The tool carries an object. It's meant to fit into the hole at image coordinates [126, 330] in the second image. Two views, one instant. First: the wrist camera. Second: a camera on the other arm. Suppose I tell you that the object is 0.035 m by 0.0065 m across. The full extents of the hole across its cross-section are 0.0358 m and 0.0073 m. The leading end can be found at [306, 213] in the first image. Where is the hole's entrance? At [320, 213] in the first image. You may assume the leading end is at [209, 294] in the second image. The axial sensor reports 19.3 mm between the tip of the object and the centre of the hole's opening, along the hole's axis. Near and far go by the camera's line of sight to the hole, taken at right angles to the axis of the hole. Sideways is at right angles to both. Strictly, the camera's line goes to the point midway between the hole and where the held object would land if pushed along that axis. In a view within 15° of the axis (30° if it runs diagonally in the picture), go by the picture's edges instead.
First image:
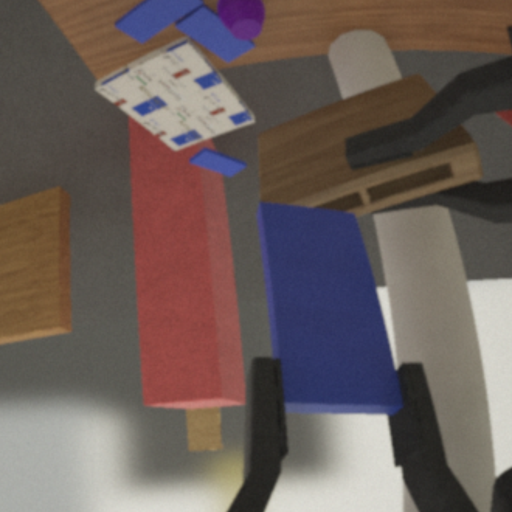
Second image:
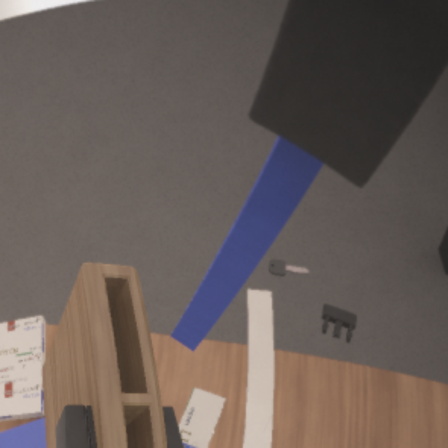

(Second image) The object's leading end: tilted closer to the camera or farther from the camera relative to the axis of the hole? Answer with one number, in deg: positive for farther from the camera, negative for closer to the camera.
6
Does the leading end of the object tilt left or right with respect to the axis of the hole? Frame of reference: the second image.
right
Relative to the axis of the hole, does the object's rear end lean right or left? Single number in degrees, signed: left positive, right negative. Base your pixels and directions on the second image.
5
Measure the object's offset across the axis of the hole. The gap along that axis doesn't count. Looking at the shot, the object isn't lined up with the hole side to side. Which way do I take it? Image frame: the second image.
Left
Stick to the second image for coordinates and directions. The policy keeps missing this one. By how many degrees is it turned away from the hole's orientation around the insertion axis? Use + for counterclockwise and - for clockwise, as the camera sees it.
-38°
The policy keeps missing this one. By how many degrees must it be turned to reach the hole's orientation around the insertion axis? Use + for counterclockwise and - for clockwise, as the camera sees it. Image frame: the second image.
38°
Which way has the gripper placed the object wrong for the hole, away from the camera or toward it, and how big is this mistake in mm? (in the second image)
Away from the camera, 12 mm.
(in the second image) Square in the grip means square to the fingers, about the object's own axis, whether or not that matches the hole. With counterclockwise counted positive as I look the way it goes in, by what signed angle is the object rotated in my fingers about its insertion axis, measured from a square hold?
-2°
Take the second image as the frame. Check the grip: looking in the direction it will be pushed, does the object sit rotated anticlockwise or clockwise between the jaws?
It sits rotated clockwise between the jaws.
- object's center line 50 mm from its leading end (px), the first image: [330, 332]
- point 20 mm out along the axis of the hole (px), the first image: [326, 244]
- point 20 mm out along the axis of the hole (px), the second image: [153, 289]
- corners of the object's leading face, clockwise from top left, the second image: [221, 245], [241, 258], [193, 352], [170, 336]
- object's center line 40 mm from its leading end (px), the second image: [276, 181]
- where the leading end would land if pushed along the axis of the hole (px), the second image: [178, 330]
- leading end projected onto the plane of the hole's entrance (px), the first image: [301, 183]
